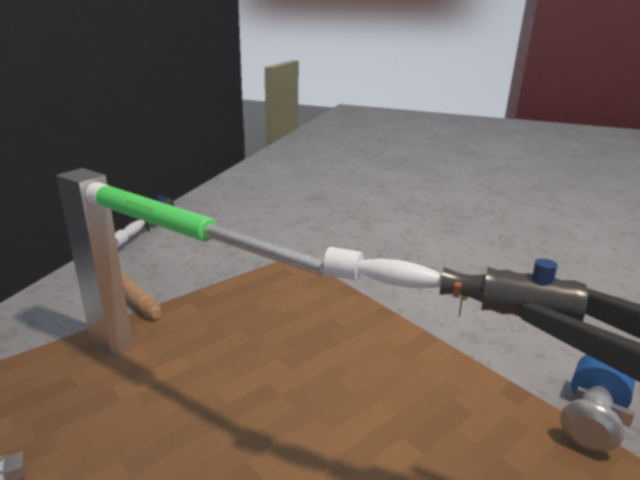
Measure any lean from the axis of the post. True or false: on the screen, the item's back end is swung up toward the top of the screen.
True

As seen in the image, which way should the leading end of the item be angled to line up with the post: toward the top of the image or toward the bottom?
top

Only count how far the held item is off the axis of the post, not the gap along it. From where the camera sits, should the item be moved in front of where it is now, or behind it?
behind

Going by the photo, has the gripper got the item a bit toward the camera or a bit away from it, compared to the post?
A bit toward the camera, 3.3 mm.

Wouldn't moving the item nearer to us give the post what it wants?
No

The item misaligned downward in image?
No

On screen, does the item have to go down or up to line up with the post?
Down

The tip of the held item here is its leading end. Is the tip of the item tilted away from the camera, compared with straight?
No
